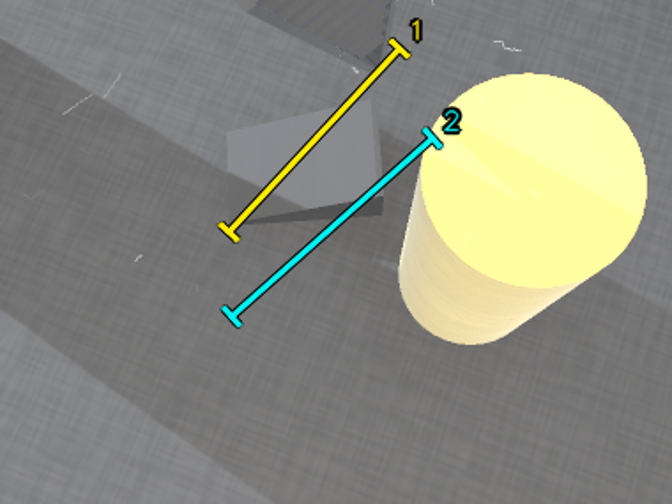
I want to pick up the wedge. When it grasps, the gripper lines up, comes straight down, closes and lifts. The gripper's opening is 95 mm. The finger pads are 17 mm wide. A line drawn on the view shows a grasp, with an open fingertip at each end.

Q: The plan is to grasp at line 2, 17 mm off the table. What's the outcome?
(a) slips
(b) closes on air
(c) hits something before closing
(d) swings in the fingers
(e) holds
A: a
